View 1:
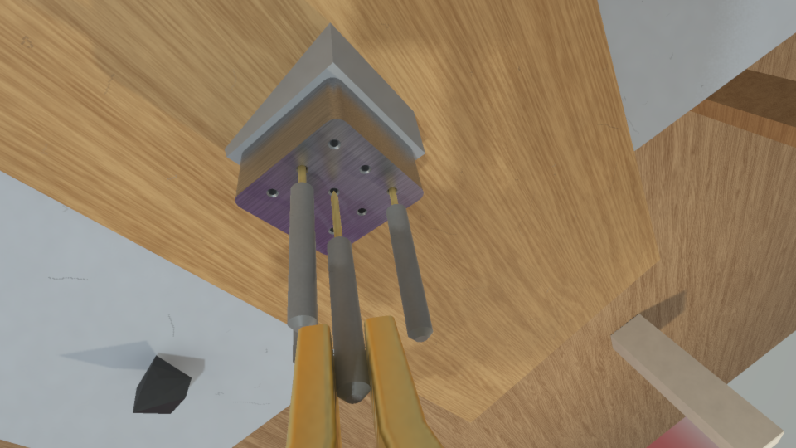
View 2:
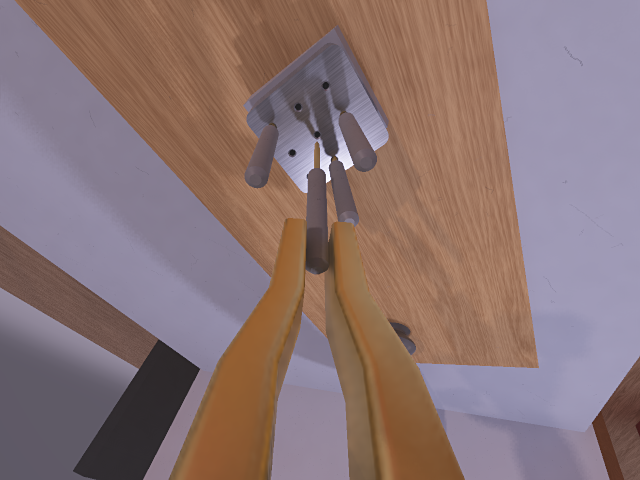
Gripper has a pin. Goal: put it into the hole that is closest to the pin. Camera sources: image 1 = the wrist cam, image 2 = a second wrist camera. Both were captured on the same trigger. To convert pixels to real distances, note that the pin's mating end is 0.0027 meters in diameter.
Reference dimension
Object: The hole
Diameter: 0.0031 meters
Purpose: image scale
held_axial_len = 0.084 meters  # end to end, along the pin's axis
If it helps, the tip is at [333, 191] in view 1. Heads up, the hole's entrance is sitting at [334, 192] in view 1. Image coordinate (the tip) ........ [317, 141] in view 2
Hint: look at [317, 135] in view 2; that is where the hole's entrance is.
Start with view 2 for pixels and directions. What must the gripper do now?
Tilt the pin's rear end 3 degrees right and 9 degrees to the near side, pivoting on its tip. Shift the pin 1 mm right and 2 mm to the near side. Then slide it straight in.
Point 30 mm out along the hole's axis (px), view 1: [338, 254]
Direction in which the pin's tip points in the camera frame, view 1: [-0.18, -0.62, 0.76]
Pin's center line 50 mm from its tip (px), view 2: [316, 202]
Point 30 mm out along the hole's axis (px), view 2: [319, 155]
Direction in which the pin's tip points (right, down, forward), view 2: [0.00, -0.71, 0.71]
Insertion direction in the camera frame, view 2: [-0.04, -0.58, 0.81]
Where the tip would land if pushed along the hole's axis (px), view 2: [316, 140]
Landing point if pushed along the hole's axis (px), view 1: [333, 187]
